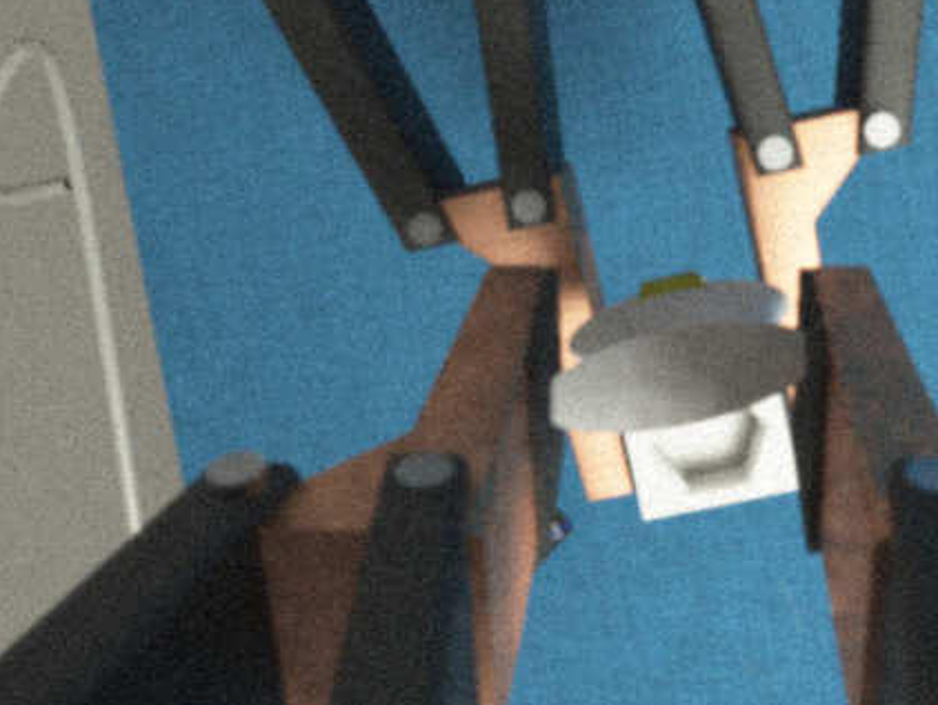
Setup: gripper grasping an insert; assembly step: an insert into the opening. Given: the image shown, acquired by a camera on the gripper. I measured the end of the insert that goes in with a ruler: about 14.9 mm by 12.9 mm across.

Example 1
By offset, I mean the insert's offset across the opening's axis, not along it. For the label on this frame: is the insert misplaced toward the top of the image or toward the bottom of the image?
Top

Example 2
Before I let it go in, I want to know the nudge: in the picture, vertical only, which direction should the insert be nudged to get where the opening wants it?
Down

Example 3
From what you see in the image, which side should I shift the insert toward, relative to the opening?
The right

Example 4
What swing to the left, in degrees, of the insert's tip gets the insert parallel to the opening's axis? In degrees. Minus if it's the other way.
0

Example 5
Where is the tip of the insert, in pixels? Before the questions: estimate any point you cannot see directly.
[678, 317]

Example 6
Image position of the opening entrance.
[706, 436]

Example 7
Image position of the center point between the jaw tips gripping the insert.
[677, 357]

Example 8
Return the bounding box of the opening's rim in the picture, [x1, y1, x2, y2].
[652, 383, 761, 488]

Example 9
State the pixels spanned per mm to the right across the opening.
7.1

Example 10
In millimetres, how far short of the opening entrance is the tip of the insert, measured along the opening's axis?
Can't tell exactly when looking along the axis: roughly 0 to 4 mm. A look from the side would settle it.

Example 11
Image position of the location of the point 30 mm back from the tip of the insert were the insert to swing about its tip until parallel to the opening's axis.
[678, 360]

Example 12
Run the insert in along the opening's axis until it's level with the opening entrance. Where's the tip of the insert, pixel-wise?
[678, 317]
